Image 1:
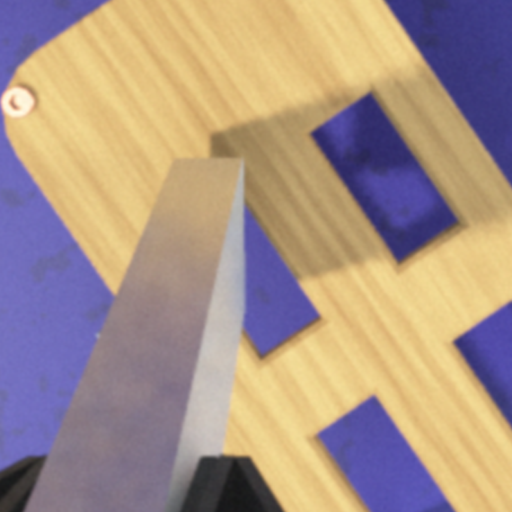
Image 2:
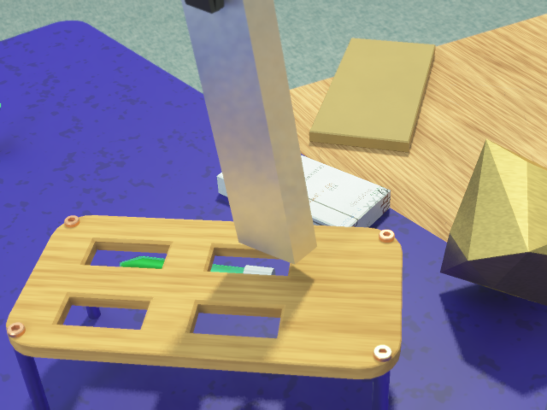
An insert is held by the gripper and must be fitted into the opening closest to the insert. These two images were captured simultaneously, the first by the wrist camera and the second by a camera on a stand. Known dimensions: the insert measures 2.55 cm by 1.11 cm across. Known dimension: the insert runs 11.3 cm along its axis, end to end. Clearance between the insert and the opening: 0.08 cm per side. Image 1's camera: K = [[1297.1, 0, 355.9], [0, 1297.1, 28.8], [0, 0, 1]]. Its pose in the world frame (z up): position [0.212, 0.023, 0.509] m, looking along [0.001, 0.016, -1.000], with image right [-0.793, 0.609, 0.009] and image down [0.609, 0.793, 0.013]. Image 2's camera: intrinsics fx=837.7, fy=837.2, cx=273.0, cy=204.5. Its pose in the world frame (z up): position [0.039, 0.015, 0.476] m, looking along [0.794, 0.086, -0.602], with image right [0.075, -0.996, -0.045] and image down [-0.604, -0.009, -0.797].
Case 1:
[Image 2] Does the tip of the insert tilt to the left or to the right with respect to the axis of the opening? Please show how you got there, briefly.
Tip at (277, 244)
50 mm back along its center line: (249, 109)
If it were straight, that would be at (270, 114)
The difference has a component of 20.5 px to the left
At about 3.36 px/mm, that's 20.5 / 3.36 = 6.1 mm
Its back end leans asin(6.1 / 50) = 7° that way, so its tip points to the right
Final answer: right
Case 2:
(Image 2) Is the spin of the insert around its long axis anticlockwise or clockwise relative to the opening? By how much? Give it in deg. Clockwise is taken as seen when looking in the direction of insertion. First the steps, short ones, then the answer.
Across its tip, its midline runs from (266, 253) to (288, 235)
Matched to the opening, that would run from (274, 254) to (279, 234)
So it's rolled about 34° clockwise
Final answer: clockwise, 34°
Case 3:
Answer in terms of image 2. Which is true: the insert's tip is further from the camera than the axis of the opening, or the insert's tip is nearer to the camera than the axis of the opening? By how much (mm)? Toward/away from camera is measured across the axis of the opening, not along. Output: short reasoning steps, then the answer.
Image 2: tip at (277, 244), opening at (249, 259)
Image 1: tip at (209, 234), opening at (245, 274)
Let g be the gap along the axis, d the offset away from image 2's camera, and s the offset to the right in image 2
s ≈ 9.5 mm
In image 2 it looks 4.1 mm out along the axis: 0.76 g + 0.65 d - 0.01 s = 4.1
In image 1 it looks -4.0 mm out along the axis: 0.21 g + 0.89 d - 0.4 s = -4.0
Solving: g = 7.2 mm, d = -1.9 mm
Final answer: nearer, 1.9 mm
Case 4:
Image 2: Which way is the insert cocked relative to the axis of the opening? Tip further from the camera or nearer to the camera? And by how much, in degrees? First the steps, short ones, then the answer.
If it were straight, the insert would be seen about 50° from end-on
It's seen about 56° from end-on
Its back end leans 56 - 50 = 6° further from the camera, so its tip points nearer to the camera
Final answer: nearer, 6°
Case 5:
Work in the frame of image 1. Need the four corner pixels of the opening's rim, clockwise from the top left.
(168, 229), (231, 186), (322, 319), (260, 362)
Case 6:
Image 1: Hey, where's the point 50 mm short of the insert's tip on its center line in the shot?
(175, 363)
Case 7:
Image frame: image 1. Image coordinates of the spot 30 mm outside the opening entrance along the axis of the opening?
(229, 316)
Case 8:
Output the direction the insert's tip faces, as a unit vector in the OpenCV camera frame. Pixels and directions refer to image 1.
[-0.03, -0.17, 0.99]
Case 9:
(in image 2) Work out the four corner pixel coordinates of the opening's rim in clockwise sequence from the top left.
(213, 245), (291, 248), (287, 273), (206, 269)
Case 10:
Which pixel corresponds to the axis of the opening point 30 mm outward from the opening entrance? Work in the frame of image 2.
(243, 187)
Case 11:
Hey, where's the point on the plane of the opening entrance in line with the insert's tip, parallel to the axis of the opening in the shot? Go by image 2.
(278, 260)
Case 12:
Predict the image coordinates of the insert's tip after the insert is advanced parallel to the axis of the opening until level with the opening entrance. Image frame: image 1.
(214, 226)
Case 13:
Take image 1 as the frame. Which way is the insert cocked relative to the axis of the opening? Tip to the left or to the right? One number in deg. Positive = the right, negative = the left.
-1
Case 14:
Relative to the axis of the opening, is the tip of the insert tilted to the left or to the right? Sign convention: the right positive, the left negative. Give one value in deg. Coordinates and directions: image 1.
-1
